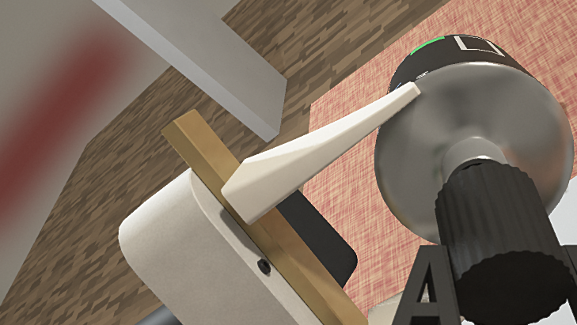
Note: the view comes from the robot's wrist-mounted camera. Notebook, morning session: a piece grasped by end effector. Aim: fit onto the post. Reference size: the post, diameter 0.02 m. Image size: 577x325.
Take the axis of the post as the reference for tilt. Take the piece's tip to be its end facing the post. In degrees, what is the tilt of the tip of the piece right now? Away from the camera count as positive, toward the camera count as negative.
-19°
